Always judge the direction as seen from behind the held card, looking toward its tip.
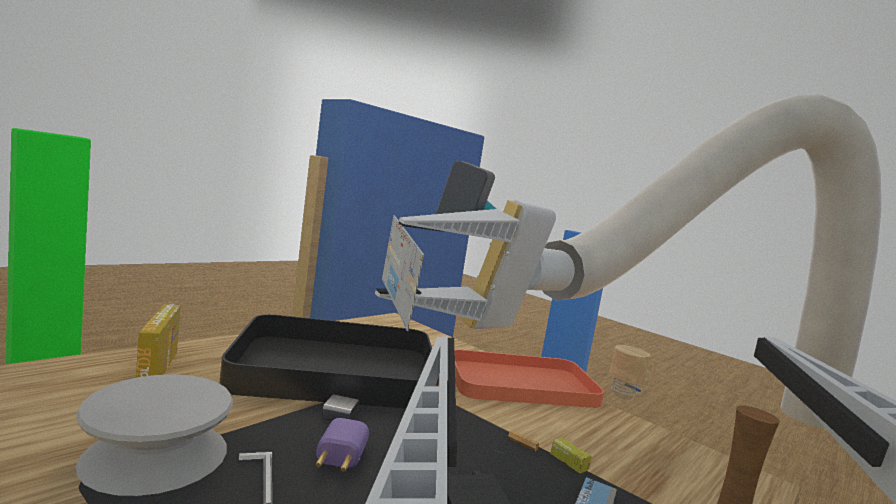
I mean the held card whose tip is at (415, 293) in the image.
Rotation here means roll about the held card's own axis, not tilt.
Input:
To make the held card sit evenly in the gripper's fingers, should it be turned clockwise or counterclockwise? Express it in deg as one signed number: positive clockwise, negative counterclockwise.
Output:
-8
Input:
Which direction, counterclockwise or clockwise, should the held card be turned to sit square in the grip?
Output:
counterclockwise
